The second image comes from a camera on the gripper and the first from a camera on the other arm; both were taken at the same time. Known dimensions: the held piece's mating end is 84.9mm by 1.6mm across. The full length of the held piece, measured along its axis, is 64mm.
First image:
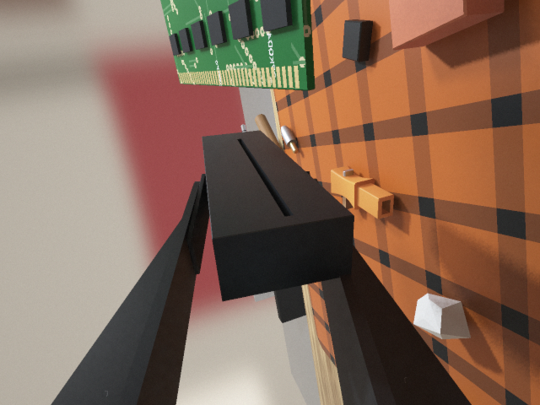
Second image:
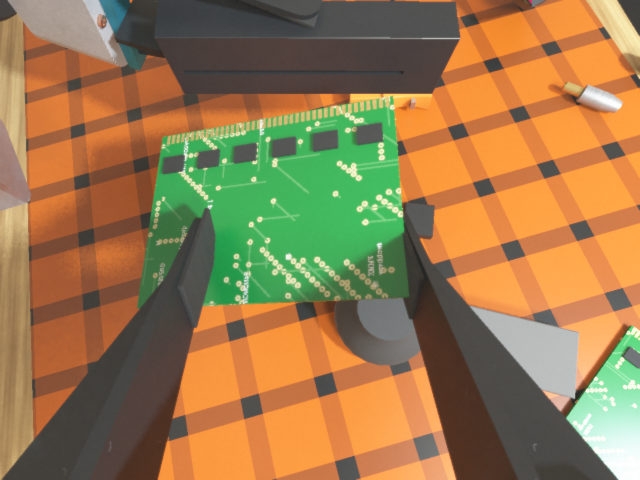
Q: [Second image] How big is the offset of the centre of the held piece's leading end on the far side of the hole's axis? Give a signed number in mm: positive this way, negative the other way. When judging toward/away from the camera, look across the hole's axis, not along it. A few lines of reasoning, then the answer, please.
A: The second image: leading end at (269, 118), hole at (294, 72)
The first image: leading end at (220, 85), hole at (255, 163)
Let g be the gap along the axis, d the offset away from the second image's camera, and s the offset to the right in the second image
s ≈ -9.2 mm
In the second image it looks 14.8 mm out along the axis: 0.78 g + 0.63 d + 0.02 s = 14.8
In the first image it looks -7.7 mm across the axis (right is positive): 1.0 d - 0.07 s = -7.7
Solving: g = 25.9 mm, d = -8.3 mm
Answer: -8.3

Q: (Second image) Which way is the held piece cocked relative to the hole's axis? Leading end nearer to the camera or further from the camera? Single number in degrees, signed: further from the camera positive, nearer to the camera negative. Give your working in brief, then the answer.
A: Leading end at (269, 118)
50 mm back along its center line: (262, 258)
If it were straight, that would be at (266, 260)
The difference has a component of 2.0 px nearer to the camera
At about 0.65 px/mm, that's 2.0 / 0.65 = 3.1 mm
Its back end leans asin(3.1 / 50) = 4° that way, so its leading end points further from the camera
Answer: 4

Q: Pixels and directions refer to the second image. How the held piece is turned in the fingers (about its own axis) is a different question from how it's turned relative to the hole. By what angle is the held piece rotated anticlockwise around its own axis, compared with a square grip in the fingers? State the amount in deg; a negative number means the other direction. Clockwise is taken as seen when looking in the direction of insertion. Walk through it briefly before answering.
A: Across its leading end, its midline runs from (168, 136) to (387, 97)
Square in the fingers, that would run from (151, 117) to (385, 120)
So it's rolled about 17° anticlockwise
Answer: 17

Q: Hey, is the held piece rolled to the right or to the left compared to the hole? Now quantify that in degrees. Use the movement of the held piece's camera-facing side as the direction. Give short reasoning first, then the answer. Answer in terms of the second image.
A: Across its leading end, its midline runs from (168, 136) to (387, 97)
Matched to the hole, that would run from (151, 117) to (385, 120)
So it's rolled about 17° to the left
Answer: 17° left
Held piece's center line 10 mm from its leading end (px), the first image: (213, 46)
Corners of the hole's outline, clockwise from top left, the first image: (237, 139), (241, 139), (291, 212), (282, 213)
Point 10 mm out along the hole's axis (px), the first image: (252, 134)
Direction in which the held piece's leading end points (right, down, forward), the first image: [0.12, 0.89, 0.44]
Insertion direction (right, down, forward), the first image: [0.06, 0.91, 0.41]
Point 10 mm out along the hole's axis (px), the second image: (294, 94)
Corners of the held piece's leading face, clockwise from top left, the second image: (167, 135), (386, 96), (387, 99), (170, 138)
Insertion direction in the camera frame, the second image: [-0.02, -0.97, 0.25]
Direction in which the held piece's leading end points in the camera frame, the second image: [0.00, -0.95, 0.31]
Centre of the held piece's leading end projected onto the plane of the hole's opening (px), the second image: (270, 55)
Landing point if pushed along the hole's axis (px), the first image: (231, 174)
